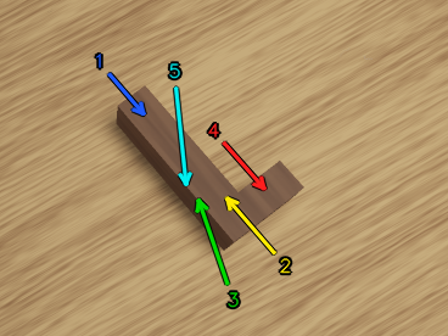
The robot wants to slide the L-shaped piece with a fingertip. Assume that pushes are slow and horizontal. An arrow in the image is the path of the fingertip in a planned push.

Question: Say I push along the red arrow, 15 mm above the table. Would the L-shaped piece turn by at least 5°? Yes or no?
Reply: Yes
